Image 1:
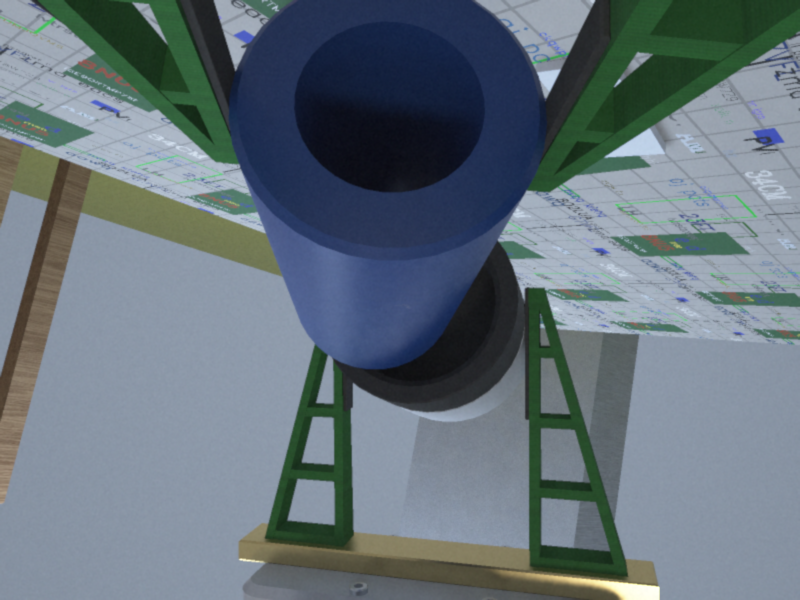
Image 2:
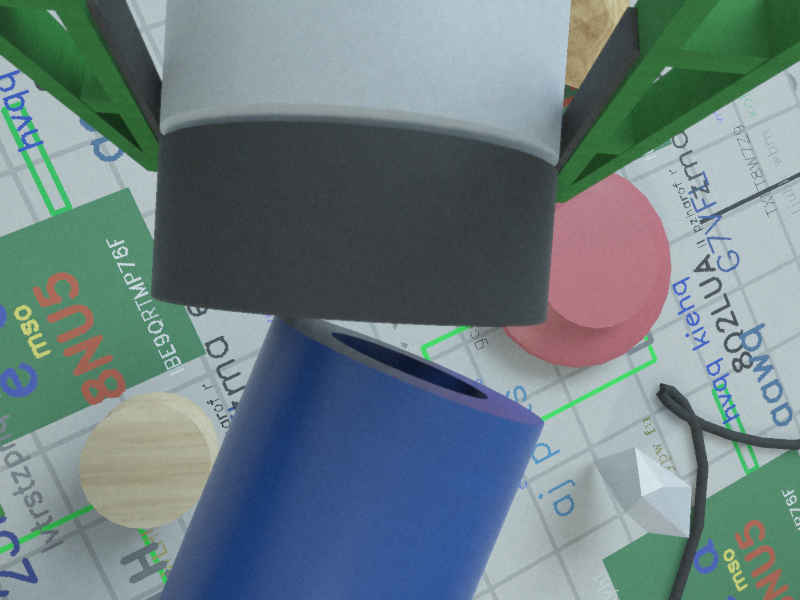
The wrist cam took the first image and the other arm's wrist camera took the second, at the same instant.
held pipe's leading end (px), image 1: [374, 289]
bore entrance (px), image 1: [414, 300]
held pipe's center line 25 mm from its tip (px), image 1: [377, 256]
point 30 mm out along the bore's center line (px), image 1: [378, 261]
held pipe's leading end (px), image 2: [409, 364]
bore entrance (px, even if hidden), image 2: [352, 307]
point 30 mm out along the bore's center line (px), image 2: [337, 535]
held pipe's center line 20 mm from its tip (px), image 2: [352, 504]
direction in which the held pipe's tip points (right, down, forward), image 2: [0.38, -0.93, -0.01]
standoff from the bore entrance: 7.1 mm
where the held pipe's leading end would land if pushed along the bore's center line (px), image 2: [413, 311]
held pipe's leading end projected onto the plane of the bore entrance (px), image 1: [383, 297]
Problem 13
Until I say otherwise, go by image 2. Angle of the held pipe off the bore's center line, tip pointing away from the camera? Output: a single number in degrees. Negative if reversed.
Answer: 1
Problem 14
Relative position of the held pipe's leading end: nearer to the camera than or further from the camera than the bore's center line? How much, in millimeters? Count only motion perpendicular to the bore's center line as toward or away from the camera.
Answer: 1.2 mm further
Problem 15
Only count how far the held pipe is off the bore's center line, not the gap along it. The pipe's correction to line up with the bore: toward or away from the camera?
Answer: Toward
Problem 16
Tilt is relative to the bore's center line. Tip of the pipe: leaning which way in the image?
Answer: Right
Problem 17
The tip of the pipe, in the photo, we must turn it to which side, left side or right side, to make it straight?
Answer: left
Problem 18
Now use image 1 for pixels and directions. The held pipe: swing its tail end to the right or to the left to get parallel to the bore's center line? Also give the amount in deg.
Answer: 18° left
